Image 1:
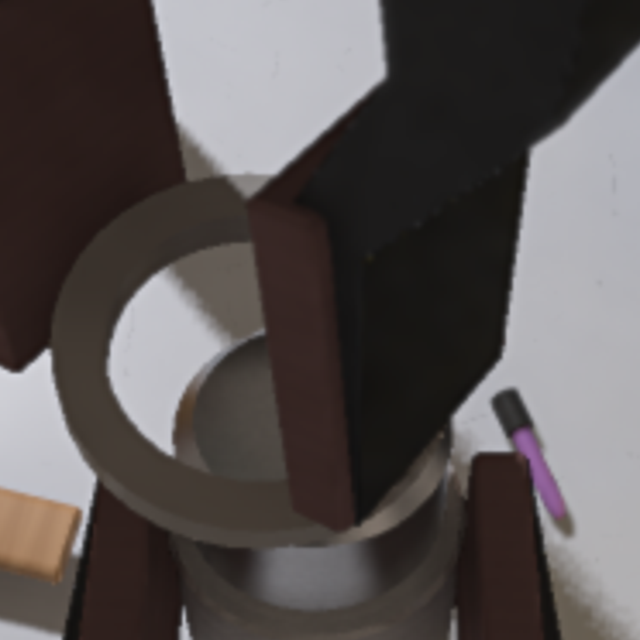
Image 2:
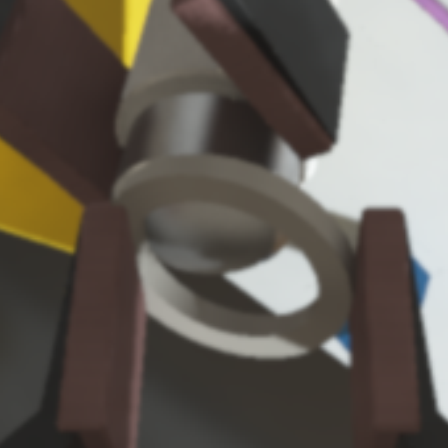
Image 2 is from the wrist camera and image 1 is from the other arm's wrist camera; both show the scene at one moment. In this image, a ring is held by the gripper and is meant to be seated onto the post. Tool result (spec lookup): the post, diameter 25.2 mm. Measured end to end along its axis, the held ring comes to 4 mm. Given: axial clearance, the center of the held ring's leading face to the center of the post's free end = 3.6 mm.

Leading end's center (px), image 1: (257, 366)
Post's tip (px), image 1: (312, 414)
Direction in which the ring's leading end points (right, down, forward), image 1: [-0.09, 0.36, 0.93]
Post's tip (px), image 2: (199, 229)
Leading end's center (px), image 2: (234, 251)
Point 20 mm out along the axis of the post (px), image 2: (173, 354)
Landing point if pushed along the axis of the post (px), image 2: (238, 230)
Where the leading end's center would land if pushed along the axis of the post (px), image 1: (259, 391)
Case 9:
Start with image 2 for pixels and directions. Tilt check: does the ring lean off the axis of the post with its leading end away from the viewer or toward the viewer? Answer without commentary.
Away
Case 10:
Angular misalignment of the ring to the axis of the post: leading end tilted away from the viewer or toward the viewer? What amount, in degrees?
4° away
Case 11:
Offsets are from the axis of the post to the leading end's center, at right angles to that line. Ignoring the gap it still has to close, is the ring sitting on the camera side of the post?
Yes
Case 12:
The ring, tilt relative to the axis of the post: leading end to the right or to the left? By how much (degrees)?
11° right
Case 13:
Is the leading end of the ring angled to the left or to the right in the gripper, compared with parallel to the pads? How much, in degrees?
17° right
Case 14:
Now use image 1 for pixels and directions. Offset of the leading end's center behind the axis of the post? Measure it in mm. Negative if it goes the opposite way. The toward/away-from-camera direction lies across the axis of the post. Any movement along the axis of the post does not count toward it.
3
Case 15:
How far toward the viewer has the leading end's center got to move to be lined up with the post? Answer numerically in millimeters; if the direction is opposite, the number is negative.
3
